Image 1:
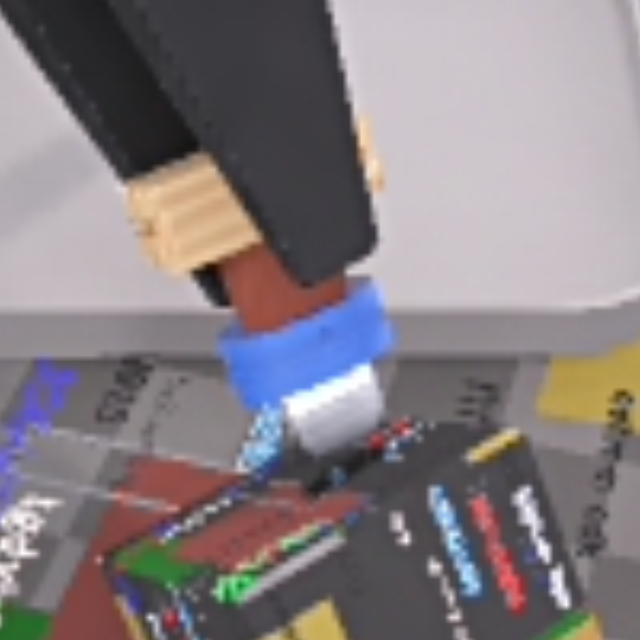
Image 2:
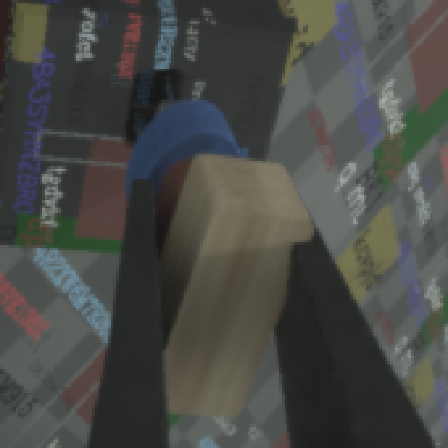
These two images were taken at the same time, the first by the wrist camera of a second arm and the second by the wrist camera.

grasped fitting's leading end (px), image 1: (340,440)
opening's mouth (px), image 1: (346,467)
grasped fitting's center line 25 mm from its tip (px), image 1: (288,288)
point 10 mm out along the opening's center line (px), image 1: (322,409)
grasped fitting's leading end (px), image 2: (165,127)
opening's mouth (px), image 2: (152,110)
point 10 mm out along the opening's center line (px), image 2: (157,142)
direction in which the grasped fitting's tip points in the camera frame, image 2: [-0.14, -0.43, 0.89]
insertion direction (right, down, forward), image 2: [-0.07, -0.44, 0.89]
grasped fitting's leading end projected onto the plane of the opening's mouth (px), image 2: (162,112)
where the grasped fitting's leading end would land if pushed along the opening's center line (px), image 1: (351,468)

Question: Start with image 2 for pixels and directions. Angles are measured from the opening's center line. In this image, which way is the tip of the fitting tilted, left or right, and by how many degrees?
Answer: Left, 4 degrees

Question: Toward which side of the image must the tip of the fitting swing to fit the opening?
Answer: Right

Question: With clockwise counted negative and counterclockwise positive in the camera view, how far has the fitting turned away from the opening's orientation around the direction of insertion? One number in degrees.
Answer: -6°

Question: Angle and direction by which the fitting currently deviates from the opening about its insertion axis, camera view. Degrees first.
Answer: 6° clockwise

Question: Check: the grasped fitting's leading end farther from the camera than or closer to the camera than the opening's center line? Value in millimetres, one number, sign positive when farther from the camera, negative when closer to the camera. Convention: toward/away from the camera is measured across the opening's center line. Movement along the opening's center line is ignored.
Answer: +0.8

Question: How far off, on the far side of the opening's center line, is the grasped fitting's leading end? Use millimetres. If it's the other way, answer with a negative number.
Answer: +0.8

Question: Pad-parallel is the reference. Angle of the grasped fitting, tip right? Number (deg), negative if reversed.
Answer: -8
